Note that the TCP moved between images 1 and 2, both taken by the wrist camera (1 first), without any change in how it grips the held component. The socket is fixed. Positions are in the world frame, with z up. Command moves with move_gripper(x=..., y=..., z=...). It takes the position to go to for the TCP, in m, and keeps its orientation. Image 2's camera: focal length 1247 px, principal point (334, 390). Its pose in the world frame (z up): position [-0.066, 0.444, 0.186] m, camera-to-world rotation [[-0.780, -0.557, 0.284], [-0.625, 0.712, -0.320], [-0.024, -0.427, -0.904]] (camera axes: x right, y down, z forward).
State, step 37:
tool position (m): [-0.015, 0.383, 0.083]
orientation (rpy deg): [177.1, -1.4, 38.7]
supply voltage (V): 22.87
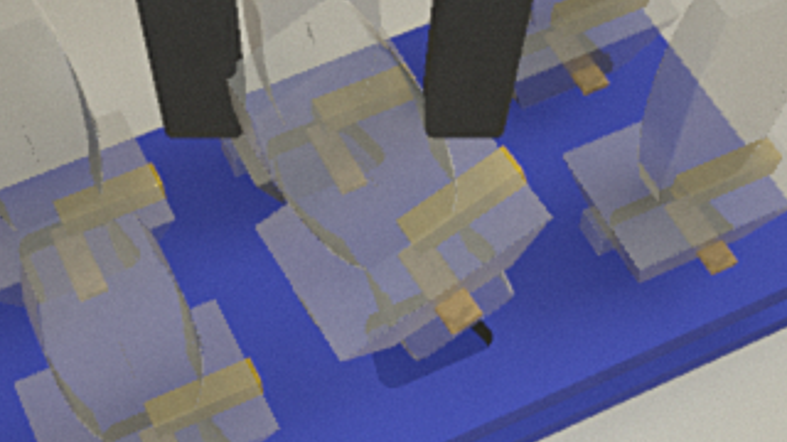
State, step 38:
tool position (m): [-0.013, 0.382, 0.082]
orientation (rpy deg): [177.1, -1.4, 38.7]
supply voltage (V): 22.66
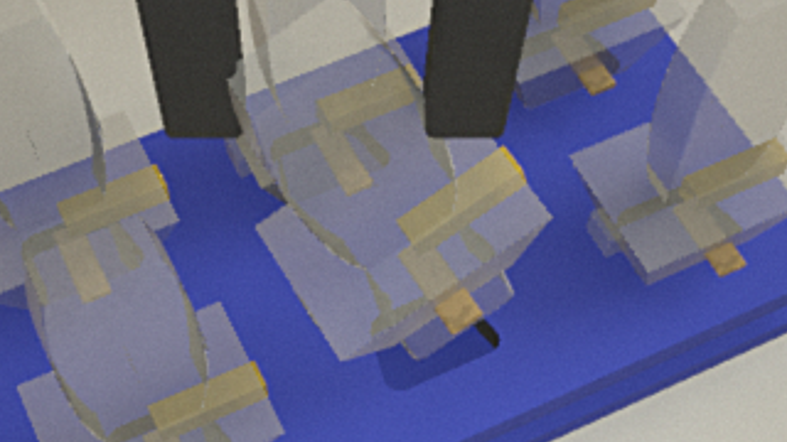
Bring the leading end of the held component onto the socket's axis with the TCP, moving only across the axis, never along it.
move_gripper(x=-0.011, y=0.383, z=0.082)
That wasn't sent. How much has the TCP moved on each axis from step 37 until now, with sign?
[0.002, -0.001, -0.001]
